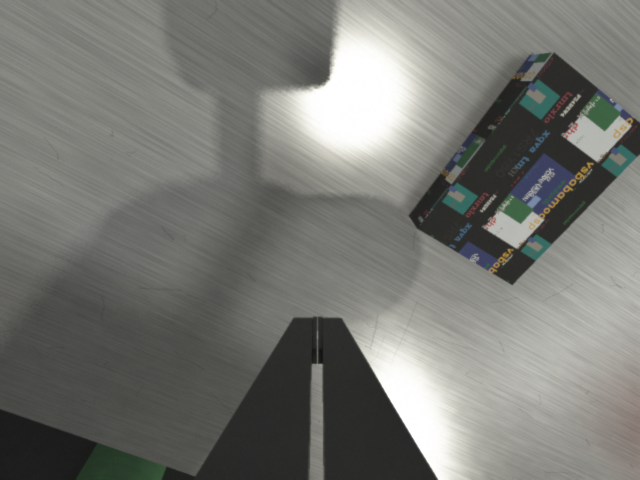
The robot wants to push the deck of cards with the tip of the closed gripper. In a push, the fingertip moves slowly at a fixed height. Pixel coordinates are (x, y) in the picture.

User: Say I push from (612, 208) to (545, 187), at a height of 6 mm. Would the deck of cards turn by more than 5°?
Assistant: No.
